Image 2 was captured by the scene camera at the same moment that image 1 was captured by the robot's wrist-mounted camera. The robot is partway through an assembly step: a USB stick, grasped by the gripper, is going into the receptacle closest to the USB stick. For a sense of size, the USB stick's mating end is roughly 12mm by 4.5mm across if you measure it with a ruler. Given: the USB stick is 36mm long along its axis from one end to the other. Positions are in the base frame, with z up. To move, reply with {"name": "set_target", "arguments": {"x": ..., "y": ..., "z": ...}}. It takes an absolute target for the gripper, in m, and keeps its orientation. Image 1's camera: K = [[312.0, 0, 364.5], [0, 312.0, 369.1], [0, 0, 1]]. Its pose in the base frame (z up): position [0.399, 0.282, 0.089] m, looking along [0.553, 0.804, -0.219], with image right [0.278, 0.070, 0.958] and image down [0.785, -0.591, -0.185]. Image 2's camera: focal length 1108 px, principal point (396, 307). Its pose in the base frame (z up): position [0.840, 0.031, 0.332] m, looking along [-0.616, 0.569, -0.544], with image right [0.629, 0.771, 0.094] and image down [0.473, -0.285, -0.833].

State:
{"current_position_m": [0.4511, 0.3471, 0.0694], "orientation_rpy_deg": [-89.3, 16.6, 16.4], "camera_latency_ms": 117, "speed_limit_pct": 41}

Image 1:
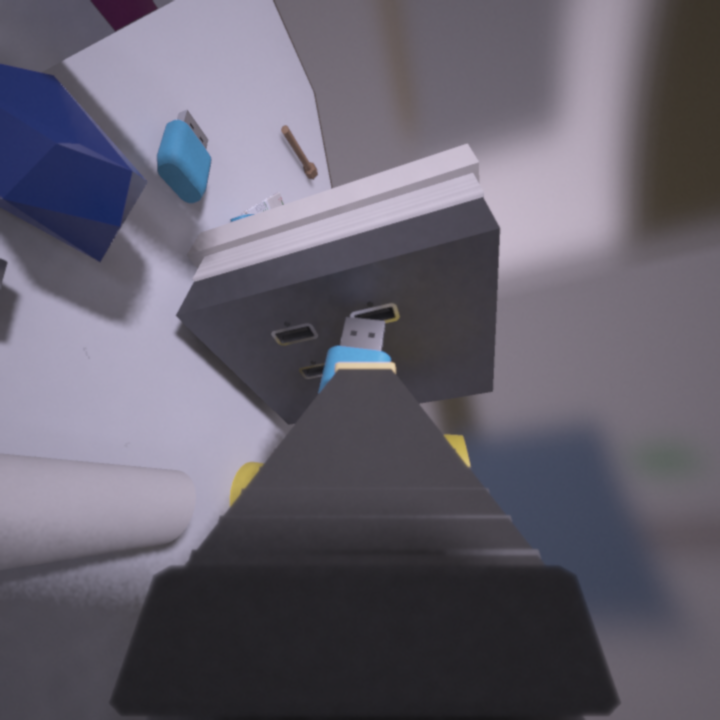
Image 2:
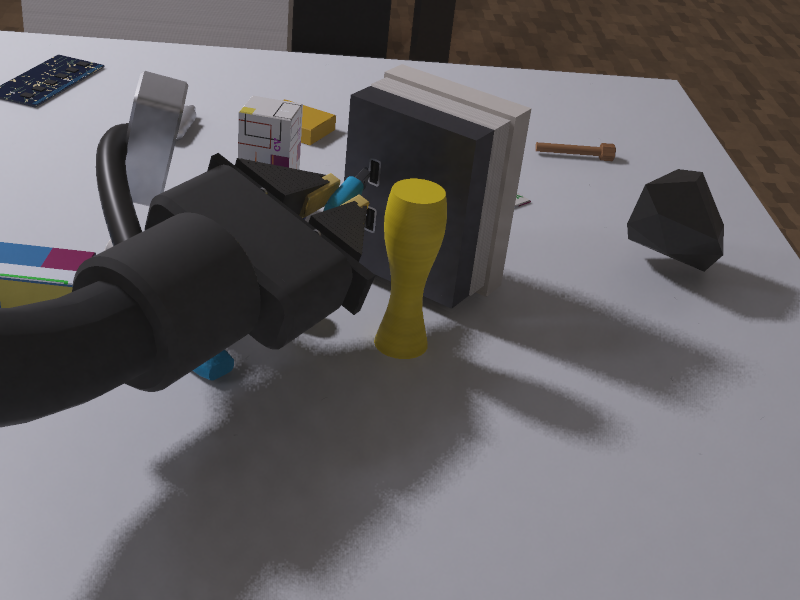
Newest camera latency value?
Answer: 117 ms

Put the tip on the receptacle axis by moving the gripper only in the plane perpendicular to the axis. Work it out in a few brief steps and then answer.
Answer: Now at [0.4511, 0.3471, 0.0694]
Move by [0.0024, 0.0007, 0.0025]
x: 0.4511 + 0.0024 = 0.4535
y: 0.3471 + 0.0007 = 0.3478
z: 0.0694 + 0.0025 = 0.0719
Final answer: {"name": "set_target", "arguments": {"x": 0.4535, "y": 0.3478, "z": 0.0719}}

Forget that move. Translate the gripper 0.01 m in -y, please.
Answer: {"name": "set_target", "arguments": {"x": 0.4511, "y": 0.3371, "z": 0.0694}}
